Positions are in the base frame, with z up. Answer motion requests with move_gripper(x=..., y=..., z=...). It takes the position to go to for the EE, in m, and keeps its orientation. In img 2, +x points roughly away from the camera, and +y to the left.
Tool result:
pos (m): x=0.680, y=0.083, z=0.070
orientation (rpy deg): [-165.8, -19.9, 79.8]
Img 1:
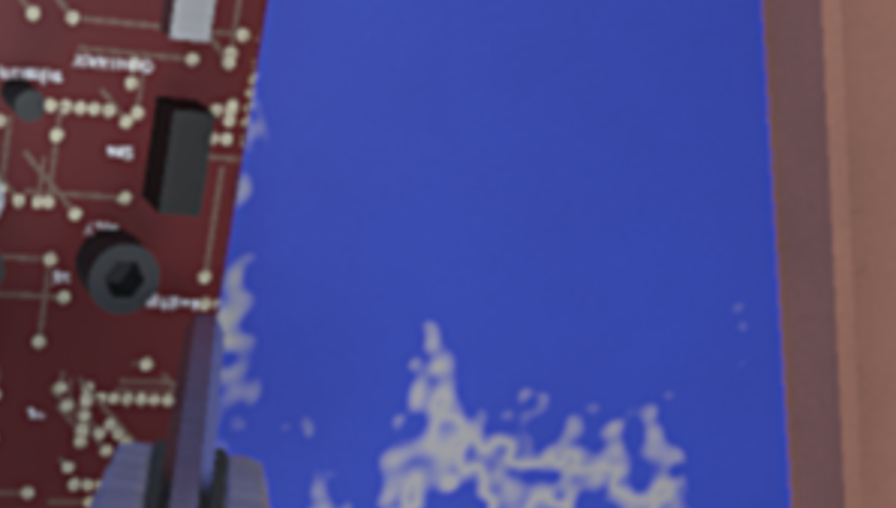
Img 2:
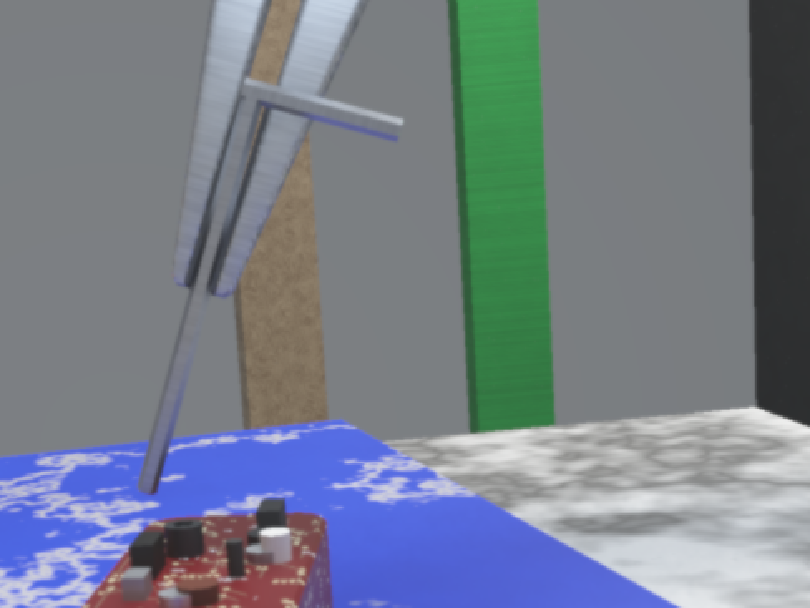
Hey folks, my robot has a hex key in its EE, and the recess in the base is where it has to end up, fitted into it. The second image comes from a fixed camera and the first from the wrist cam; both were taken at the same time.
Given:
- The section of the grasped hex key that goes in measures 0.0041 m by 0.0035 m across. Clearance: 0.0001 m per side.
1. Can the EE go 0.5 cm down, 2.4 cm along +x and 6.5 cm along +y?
move_gripper(x=0.704, y=0.148, z=0.065)

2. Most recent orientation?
[-165.8, -19.9, 79.8]
